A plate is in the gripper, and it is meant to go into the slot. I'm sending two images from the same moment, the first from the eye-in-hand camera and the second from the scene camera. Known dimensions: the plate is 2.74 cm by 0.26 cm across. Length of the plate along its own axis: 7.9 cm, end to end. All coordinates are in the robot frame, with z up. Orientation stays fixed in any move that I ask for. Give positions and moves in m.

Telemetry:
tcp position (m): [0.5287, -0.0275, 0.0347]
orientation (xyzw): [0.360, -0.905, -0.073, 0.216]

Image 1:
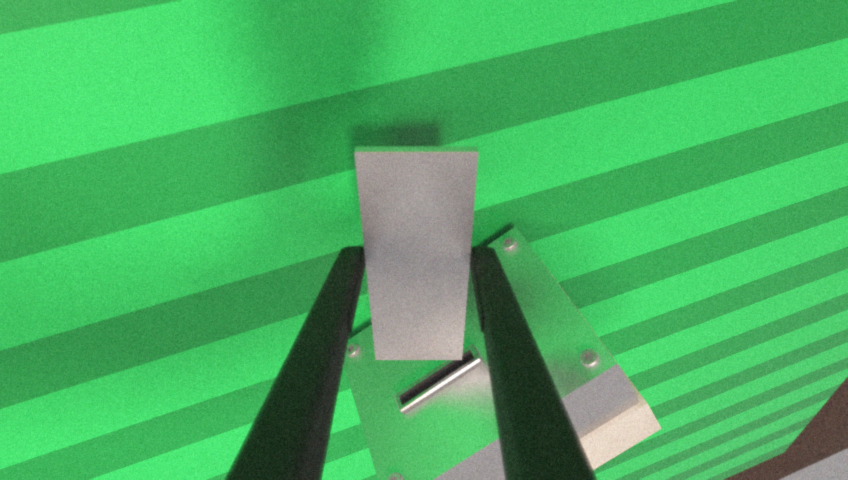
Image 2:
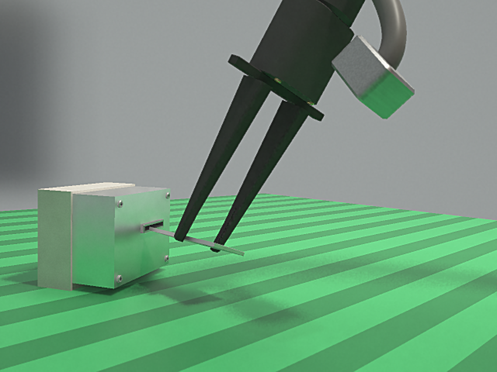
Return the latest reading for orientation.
[0.360, -0.905, -0.073, 0.216]
